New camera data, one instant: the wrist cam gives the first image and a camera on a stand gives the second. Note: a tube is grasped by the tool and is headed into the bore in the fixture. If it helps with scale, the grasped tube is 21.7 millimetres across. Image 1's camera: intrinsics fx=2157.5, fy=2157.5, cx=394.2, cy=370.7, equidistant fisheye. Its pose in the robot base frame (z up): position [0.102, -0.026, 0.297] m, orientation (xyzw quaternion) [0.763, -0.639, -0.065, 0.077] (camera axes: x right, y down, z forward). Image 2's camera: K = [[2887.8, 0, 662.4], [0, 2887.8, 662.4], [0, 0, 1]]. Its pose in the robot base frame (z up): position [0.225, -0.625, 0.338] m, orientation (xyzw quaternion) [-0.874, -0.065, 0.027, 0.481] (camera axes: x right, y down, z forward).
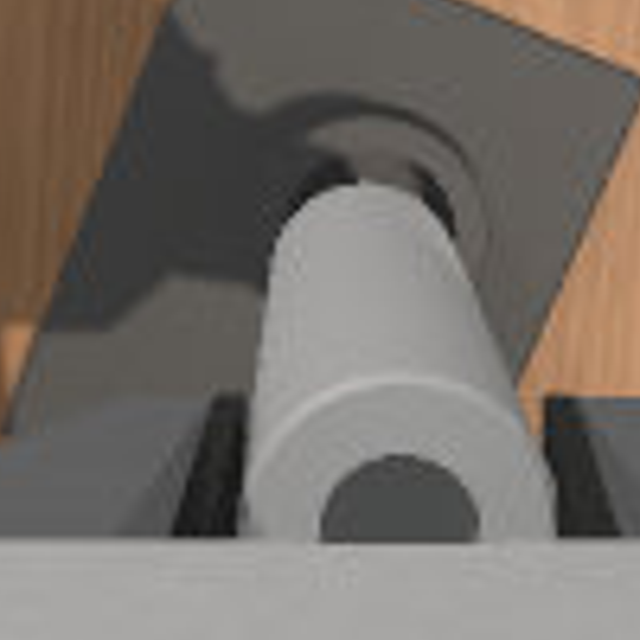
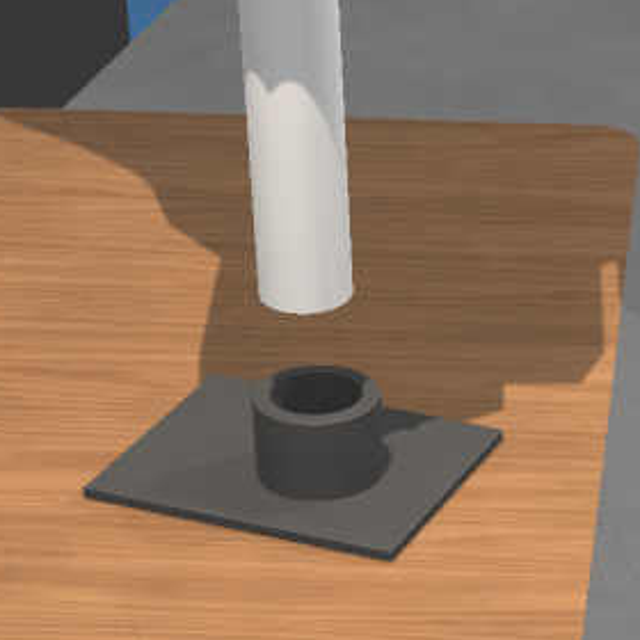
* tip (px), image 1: [364, 276]
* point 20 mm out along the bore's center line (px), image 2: [312, 316]
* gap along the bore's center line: 26.1 mm
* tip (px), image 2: [306, 292]
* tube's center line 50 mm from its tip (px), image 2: [293, 90]
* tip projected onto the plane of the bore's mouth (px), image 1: [367, 244]
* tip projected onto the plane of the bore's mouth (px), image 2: [311, 392]

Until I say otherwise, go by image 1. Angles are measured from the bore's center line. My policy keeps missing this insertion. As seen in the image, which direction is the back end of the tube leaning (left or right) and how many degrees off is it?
Right, 2 degrees
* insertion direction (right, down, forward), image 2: [-0.02, 0.84, 0.54]
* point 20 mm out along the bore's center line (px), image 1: [367, 258]

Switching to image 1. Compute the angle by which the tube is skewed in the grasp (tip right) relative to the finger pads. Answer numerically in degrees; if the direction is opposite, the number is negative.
-2

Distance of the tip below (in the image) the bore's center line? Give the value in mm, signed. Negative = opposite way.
1.1
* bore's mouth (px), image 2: [316, 393]
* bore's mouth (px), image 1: [369, 235]
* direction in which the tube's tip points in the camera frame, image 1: [-0.04, -0.20, 0.98]
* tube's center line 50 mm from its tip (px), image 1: [376, 361]
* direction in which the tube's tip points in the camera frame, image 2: [-0.02, 0.82, 0.57]
